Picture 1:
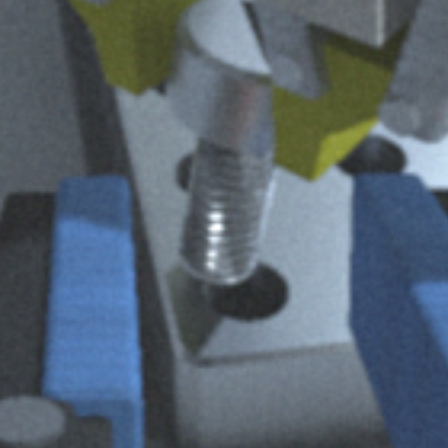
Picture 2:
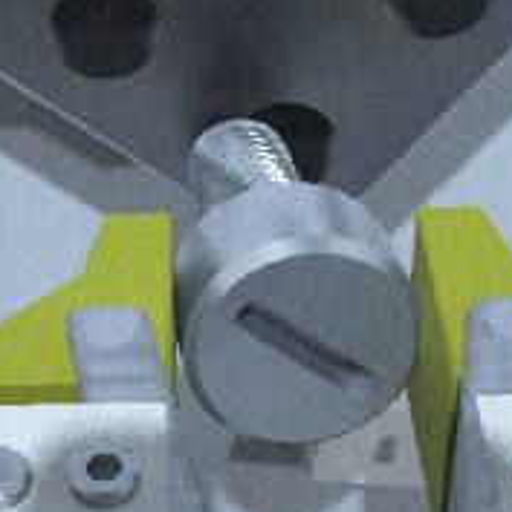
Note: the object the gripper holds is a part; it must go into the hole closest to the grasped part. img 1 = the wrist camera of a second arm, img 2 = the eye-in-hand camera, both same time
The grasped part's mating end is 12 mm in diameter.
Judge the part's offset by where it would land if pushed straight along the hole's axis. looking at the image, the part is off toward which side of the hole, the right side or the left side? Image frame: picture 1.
the left side
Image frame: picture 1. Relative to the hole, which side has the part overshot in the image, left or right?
Left
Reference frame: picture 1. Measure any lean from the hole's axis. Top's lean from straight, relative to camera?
3° away from the camera.
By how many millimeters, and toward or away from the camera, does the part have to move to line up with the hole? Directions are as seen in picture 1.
3.5 mm toward the camera.
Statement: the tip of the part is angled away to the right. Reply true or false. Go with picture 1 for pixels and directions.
false
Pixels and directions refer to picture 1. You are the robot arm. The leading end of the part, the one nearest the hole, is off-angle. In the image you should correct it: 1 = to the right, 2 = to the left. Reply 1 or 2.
1
